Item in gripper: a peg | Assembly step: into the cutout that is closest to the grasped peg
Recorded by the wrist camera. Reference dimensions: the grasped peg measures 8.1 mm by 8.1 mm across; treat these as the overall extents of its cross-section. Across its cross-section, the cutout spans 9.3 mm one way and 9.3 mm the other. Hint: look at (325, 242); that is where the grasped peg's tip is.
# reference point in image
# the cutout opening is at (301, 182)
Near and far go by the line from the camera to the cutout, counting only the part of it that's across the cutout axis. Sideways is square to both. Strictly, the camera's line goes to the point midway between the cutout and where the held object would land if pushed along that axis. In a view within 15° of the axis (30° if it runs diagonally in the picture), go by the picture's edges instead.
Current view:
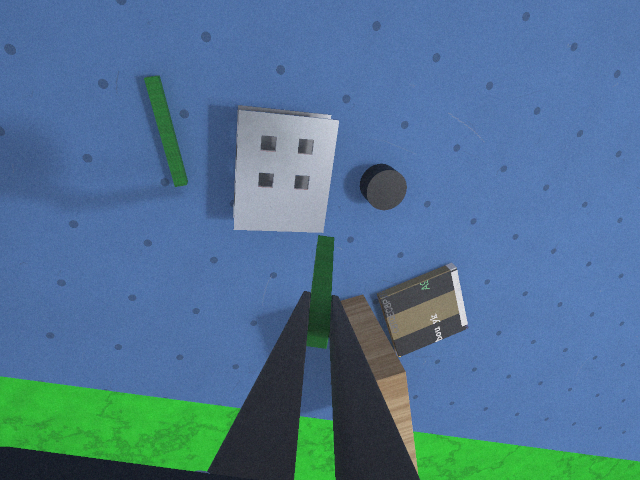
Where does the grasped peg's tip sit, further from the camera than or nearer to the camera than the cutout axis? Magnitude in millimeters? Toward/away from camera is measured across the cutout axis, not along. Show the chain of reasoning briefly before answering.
Leading end at (325, 242), cutout at (301, 182)
Gap along the axis ≈ 78.8 mm
Pushed straight in, it lands at (300, 192)
Its miss has a component of 8.0 px further from the camera
Scale that way ≈ 1.4 px/mm
Offset = 8.0 / 1.4 = 5.7 mm
=> 5.7 mm further

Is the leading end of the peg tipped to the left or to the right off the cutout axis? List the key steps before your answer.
Leading end at (325, 242)
50 mm back along its center line: (319, 306)
If it were straight, that would be at (352, 297)
The difference has a component of 33.4 px to the left
At about 2.51 px/mm, that's 33.4 / 2.51 = 13.3 mm
Its rear end leans asin(13.3 / 50) = 15° that way, so its leading end points to the right
=> Right
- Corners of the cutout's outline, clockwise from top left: (295, 175), (309, 176), (307, 189), (294, 188)
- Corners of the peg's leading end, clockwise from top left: (318, 234), (334, 236), (332, 250), (316, 248)
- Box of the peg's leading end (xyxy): [316, 234, 334, 250]
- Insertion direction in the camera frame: [-0.21, -0.43, 0.88]
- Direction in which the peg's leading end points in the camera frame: [0.06, -0.50, 0.86]
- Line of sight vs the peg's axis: 31°
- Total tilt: 16°
